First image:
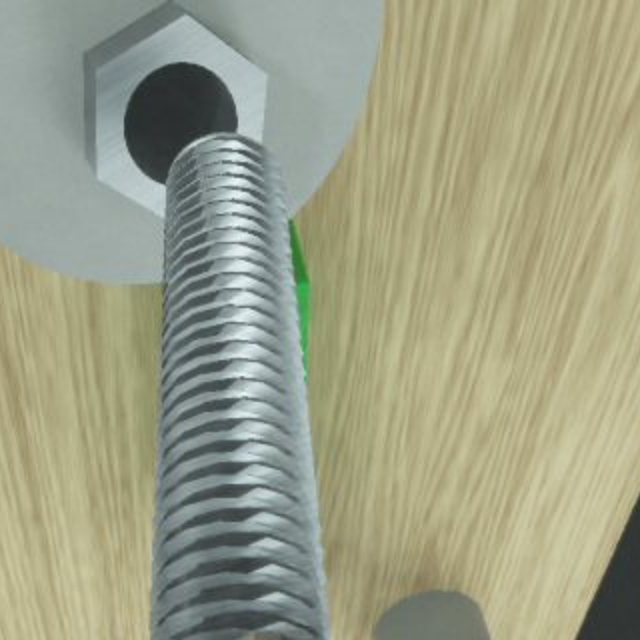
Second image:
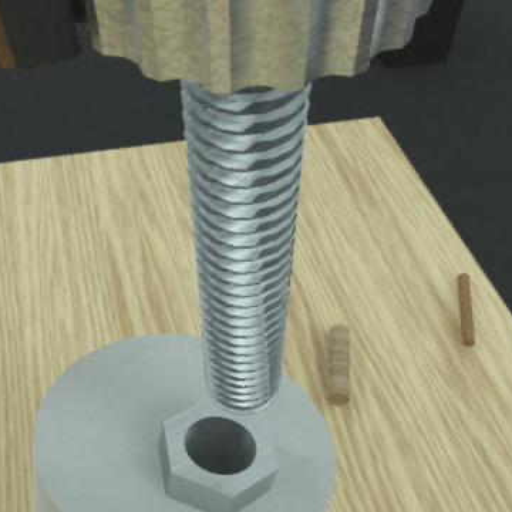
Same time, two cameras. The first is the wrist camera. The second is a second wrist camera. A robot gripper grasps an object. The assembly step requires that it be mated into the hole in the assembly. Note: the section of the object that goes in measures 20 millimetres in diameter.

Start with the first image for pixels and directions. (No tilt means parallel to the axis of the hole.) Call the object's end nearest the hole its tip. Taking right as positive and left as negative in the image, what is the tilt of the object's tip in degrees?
16°
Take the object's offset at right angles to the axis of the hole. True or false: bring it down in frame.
False
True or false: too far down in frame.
True
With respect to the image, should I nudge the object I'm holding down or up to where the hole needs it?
up
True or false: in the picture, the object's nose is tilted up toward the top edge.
True
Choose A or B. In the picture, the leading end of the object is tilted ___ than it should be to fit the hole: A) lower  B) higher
B
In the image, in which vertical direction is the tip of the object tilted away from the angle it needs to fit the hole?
Up
